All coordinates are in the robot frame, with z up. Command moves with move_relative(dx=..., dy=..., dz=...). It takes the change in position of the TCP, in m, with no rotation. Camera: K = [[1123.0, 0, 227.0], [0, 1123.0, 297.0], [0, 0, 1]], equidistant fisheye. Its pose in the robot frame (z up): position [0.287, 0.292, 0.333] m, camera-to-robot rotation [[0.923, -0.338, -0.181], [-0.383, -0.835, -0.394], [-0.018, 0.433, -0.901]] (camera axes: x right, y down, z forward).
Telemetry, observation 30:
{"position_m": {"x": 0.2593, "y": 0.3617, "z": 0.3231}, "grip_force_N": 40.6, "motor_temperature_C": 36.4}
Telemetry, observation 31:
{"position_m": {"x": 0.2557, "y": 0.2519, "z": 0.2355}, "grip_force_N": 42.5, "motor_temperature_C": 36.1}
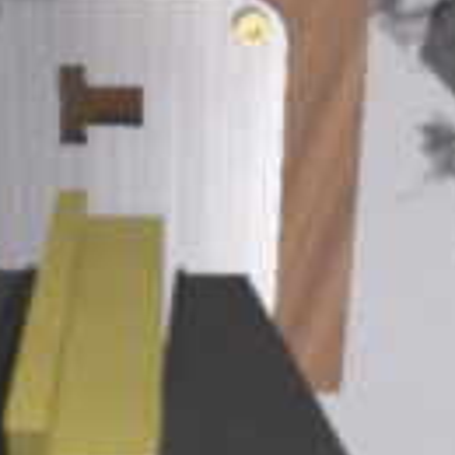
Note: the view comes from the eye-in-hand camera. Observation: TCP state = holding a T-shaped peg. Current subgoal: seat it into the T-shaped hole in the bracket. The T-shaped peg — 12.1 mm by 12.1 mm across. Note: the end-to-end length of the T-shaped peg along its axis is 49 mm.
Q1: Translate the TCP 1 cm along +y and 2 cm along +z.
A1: move_relative(dx=0.0000, dy=0.0100, dz=0.0200)
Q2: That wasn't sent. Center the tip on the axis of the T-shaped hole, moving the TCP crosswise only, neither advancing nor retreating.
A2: move_relative(dx=-0.0058, dy=0.0049, dz=0.0000)
